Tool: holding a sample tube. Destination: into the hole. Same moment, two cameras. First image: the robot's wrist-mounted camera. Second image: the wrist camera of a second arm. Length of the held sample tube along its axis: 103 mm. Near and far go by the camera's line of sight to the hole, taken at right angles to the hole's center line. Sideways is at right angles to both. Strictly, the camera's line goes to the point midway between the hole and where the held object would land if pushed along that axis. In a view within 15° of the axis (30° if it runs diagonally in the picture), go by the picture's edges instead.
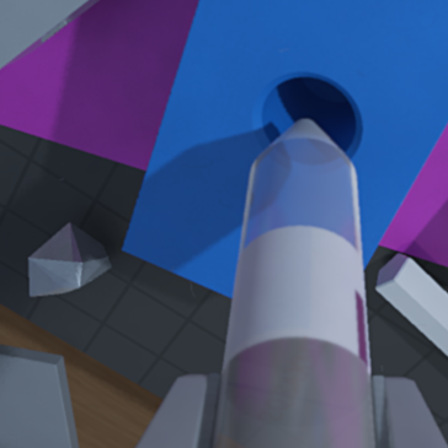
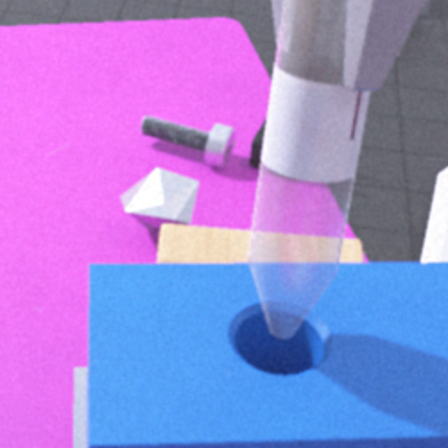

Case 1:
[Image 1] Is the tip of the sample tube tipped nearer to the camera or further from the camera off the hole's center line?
Nearer
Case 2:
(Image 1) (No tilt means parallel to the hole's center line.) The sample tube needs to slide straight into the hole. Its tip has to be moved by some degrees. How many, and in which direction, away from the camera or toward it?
3 degrees, away from the camera.
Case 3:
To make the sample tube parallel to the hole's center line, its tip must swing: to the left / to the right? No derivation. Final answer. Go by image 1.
Right
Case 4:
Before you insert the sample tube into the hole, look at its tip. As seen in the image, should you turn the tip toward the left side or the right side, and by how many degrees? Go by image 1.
The right side, 13 degrees
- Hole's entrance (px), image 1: (306, 125)
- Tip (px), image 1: (304, 129)
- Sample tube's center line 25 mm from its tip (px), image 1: (303, 189)
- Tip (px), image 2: (281, 332)
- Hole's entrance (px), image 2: (279, 337)
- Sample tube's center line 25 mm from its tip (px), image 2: (294, 253)
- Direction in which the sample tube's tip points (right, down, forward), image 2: [-0.12, 0.93, 0.36]
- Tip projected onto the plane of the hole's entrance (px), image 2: (280, 337)
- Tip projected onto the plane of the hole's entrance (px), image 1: (306, 126)
